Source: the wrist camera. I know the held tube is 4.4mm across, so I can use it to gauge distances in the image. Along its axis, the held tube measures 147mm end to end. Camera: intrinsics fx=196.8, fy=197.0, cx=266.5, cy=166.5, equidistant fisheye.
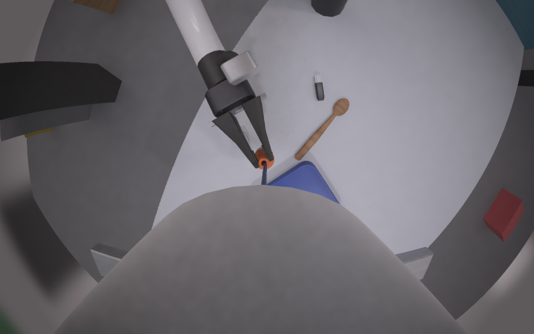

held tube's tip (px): (265, 164)
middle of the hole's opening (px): (263, 163)
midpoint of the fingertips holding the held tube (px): (262, 198)
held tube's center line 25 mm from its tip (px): (265, 168)
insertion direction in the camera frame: [-0.02, -0.18, 0.98]
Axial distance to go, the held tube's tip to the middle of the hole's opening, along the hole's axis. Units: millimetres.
Unclear from nearly end-on: probably 0 to 6 mm. A look from the side would settle it.
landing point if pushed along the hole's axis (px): (265, 164)
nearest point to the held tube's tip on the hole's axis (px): (263, 163)
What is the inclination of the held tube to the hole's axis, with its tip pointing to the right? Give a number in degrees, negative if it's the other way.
1
